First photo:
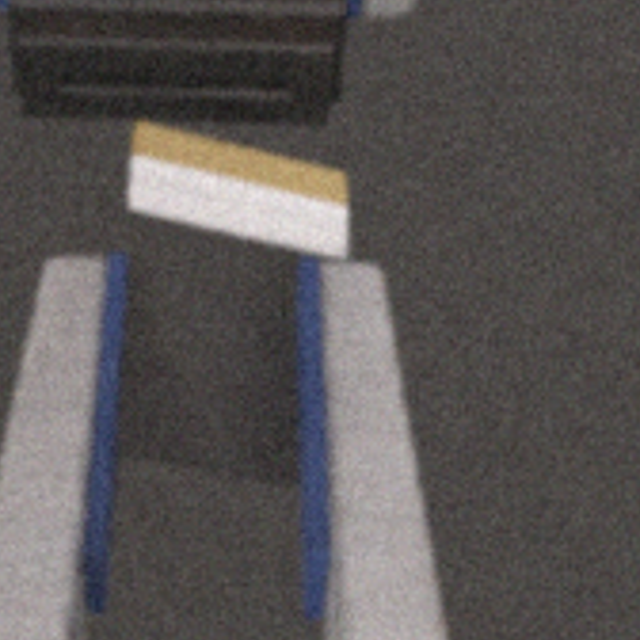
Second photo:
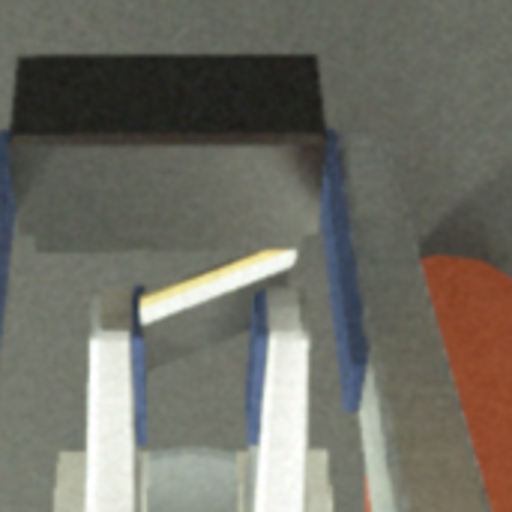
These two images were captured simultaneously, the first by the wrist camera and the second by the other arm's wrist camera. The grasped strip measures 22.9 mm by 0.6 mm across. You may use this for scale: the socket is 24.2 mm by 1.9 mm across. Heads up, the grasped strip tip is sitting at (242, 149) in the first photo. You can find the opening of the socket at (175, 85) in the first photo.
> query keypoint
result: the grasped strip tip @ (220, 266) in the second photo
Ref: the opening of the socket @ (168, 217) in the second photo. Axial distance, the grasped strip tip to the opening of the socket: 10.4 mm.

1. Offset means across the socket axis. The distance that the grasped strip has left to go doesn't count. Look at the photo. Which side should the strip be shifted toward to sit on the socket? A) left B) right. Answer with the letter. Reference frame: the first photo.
A
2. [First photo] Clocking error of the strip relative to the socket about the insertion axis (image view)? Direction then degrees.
CW 22 deg
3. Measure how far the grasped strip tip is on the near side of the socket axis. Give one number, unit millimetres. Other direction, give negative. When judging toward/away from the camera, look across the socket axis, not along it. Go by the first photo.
1
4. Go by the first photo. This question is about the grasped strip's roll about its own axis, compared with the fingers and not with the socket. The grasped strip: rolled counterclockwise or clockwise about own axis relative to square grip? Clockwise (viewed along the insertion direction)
Clockwise
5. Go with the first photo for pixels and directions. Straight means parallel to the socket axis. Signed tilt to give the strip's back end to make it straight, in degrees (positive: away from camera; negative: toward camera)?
-14°
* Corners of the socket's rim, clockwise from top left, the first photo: (61, 75), (289, 81), (289, 94), (61, 89)
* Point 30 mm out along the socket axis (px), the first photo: (163, 295)
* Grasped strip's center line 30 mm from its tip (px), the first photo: (235, 427)
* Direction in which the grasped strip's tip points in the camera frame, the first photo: [0.02, -0.80, 0.60]
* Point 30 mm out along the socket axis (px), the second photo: (168, 342)
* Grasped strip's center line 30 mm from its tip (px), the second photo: (212, 335)
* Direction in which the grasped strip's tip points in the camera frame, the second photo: [0.01, -0.54, -0.84]
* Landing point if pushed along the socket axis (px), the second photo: (223, 220)
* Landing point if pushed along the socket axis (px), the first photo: (242, 83)
